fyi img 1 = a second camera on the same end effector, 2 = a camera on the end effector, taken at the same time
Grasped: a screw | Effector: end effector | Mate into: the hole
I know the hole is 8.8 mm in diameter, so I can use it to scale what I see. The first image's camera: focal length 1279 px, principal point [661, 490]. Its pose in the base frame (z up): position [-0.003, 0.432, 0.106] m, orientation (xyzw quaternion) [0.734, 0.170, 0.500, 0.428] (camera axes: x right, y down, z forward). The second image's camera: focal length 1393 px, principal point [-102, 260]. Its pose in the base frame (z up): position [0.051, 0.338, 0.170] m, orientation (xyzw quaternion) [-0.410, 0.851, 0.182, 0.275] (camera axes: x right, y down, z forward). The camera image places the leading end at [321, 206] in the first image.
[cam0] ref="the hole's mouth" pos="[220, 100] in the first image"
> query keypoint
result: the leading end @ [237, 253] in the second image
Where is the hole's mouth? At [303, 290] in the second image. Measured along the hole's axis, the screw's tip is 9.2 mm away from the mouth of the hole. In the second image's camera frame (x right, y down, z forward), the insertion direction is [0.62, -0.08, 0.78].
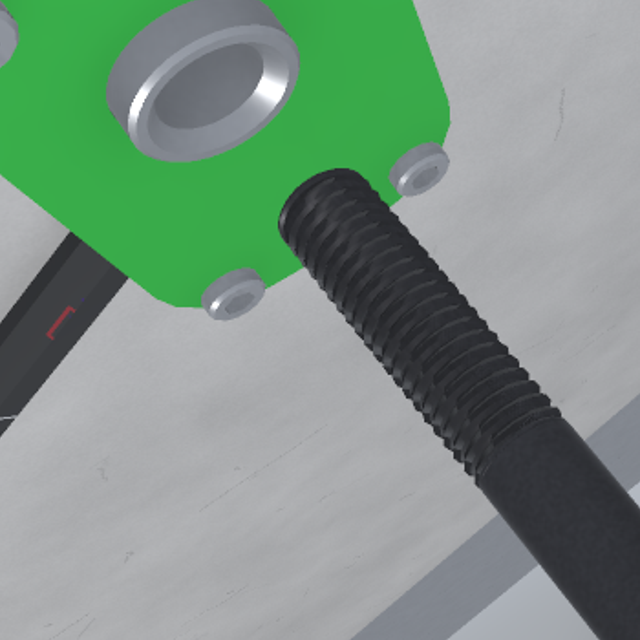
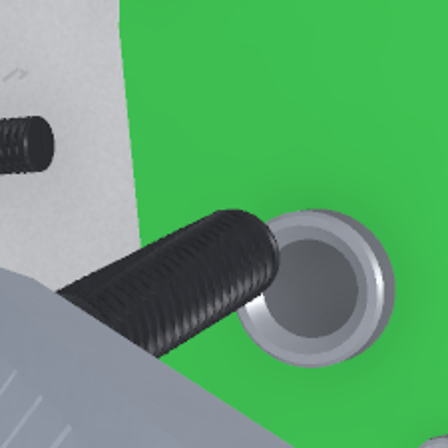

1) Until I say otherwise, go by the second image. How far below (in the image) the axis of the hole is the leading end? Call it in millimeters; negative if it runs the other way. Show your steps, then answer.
Leading end at [237, 253], hole at [303, 290]
Gap along the axis ≈ 9.2 mm
Pushed straight in, it lands at [282, 244]
Its miss has a component of 49.0 px up in the image
Scale that way ≈ 11.36 px/mm
Offset = 49.0 / 11.36 = 4.3 mm
=> -4.3

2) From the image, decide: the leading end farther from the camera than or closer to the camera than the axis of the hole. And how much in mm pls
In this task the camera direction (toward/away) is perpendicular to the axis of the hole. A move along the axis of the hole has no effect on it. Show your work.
The second image: leading end at [237, 253], hole at [303, 290]
The first image: leading end at [321, 206], hole at [220, 100]
Let g be the gap along the axis, d the offset away from the second image's camera, and s the offset downward in the second image
s ≈ -4.3 mm
In the second image it looks 4.3 mm out along the axis: 0.39 g + 0.92 d + 0.04 s = 4.3
In the first image it looks 10.0 mm out along the axis: 0.85 g - 0.08 d - 0.52 s = 10.0
Solving: g = 9.2 mm, d = 1.0 mm
=> 1.0 mm farther

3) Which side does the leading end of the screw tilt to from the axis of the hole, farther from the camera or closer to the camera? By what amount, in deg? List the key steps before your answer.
Leading end at [237, 253]
20 mm back along its center line: [115, 321]
If it were straight, that would be at [120, 275]
The difference has a component of 17.5 px farther from the camera
At about 12.03 px/mm, that's 17.5 / 12.03 = 1.5 mm
Its back end leans asin(1.5 / 20) = 4° that way, so its leading end points closer to the camera
=> 4° closer

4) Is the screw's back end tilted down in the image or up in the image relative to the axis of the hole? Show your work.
Leading end at [237, 253]
20 mm back along its center line: [115, 321]
If it were straight, that would be at [120, 275]
The difference has a component of 44.1 px down in the image
At about 13.81 px/mm, that's 44.1 / 13.81 = 3.2 mm
Its back end leans asin(3.2 / 20) = 9° that way, so its leading end points up in the image
=> down

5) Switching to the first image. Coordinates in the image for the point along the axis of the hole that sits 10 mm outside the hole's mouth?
[294, 204]

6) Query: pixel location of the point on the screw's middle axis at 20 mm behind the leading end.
[473, 392]

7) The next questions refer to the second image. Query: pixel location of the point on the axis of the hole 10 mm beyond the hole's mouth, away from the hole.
[256, 302]

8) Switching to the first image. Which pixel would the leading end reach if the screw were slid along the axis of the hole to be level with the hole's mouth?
[255, 114]
